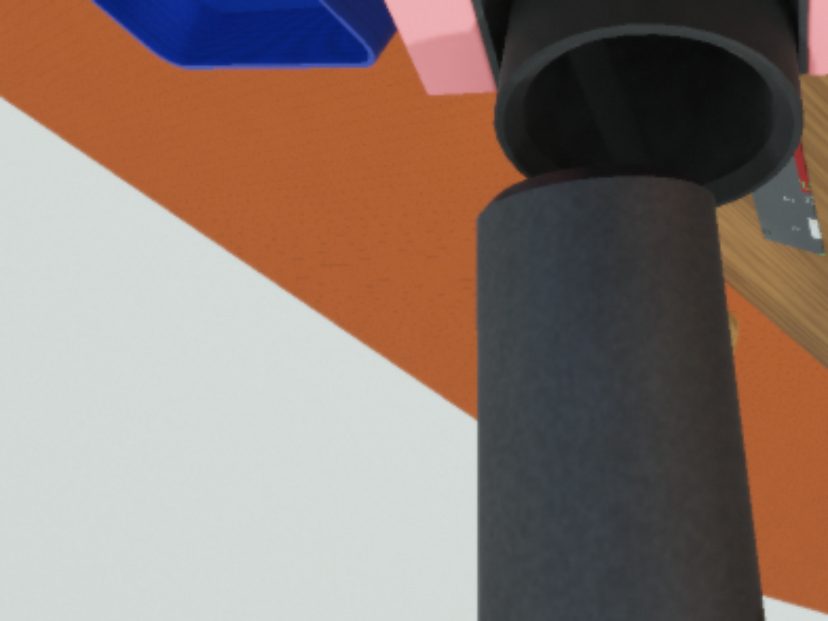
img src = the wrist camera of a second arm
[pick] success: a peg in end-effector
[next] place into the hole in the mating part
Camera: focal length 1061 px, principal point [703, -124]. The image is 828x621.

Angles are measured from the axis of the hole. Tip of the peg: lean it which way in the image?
Right
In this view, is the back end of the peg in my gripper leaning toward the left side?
No
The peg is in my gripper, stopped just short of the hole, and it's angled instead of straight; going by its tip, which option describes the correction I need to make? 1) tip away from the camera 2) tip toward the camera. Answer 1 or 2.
1
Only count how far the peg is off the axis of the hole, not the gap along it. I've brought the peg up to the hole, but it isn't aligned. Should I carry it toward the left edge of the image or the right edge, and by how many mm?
The right edge, 5.9 mm
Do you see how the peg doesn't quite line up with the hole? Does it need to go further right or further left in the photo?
It needs to go further right.
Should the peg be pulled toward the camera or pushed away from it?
pulled
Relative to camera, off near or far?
Far
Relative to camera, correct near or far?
Near
